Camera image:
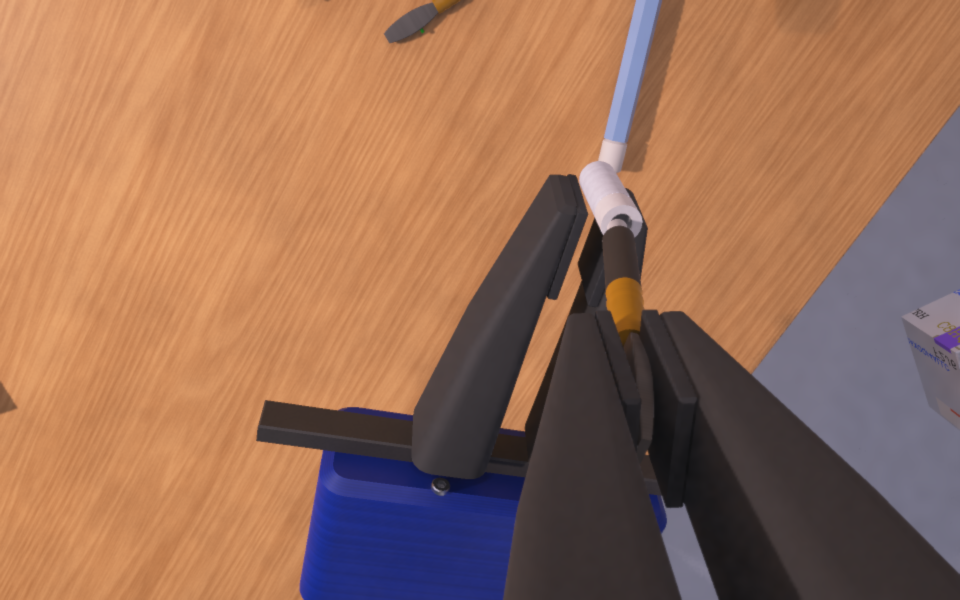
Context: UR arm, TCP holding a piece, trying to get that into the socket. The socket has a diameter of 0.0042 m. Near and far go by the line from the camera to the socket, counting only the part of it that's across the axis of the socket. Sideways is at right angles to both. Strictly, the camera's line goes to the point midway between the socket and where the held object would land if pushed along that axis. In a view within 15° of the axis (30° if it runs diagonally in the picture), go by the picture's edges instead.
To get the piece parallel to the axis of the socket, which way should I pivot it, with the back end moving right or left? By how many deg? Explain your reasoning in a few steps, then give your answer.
Tip at (616, 227)
50 mm back along its center line: (635, 397)
If it were straight, that would be at (696, 383)
The difference has a component of 61.3 px left
At about 7.44 px/mm, that's 61.3 / 7.44 = 8.2 mm
Its back end leans asin(8.2 / 50) = 9° that way, so its tip points right
Answer: 9° right
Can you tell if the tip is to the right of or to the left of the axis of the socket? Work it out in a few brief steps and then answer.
Tip at (616, 227), socket at (621, 224)
Gap along the axis ≈ 0.4 mm
Pushed straight in, it lands at (616, 226)
Its miss has a component of 5.4 px left
Scale that way ≈ 5.33 px/mm
Offset = 5.4 / 5.33 = 1.0 mm
Answer: left
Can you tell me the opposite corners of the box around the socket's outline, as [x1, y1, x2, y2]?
[610, 214, 632, 234]
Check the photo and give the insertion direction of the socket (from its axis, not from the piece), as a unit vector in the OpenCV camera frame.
[-0.06, -0.50, 0.86]
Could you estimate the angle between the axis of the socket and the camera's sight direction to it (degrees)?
28
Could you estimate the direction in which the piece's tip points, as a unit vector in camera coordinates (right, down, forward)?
[0.10, -0.55, 0.83]
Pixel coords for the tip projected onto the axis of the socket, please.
(622, 225)
